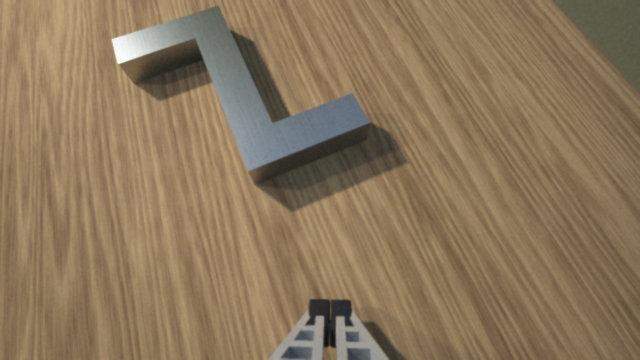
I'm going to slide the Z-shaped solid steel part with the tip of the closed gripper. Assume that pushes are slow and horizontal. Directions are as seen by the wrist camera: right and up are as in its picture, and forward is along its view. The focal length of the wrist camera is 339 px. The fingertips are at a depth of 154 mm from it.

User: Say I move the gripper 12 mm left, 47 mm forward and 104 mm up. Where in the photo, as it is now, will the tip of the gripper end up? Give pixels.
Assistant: [307, 101]

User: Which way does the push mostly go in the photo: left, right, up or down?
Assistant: up

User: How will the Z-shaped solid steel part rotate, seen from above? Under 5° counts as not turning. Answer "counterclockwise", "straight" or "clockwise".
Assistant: counterclockwise
